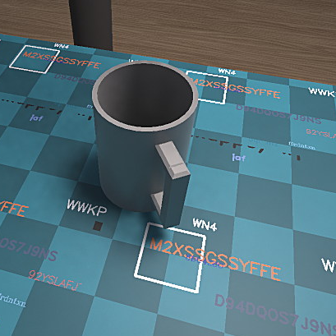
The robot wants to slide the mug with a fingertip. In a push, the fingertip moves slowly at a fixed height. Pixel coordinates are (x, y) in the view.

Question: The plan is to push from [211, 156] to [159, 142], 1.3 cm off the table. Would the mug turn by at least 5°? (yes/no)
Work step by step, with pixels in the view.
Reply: In the view, it goes mostly left.
The center of mass is at [145, 150]. Projected to the push's height, it's at [143, 173].
The push's line passes above the center of mass.
Pushing left, above the center of mass, turns it counterclockwise.
Answer: yes
